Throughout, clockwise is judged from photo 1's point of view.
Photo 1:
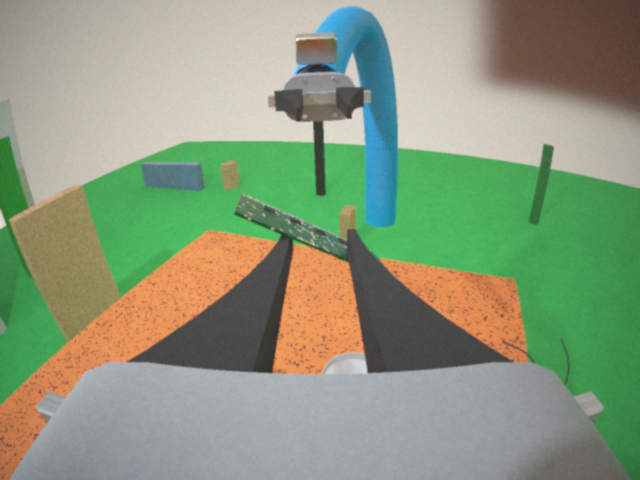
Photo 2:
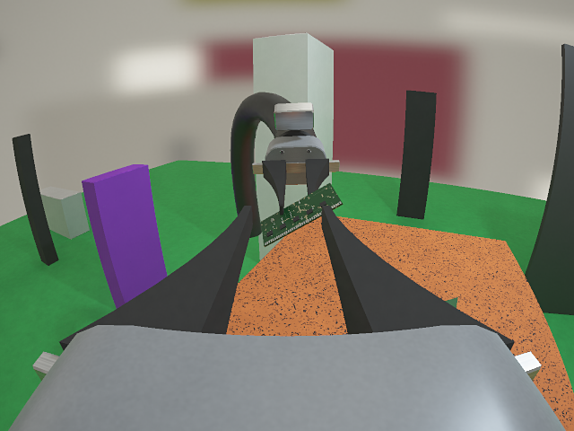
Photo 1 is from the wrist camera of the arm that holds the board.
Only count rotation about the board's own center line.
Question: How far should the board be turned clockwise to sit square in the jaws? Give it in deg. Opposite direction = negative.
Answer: -27
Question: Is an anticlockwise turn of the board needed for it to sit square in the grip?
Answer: Yes
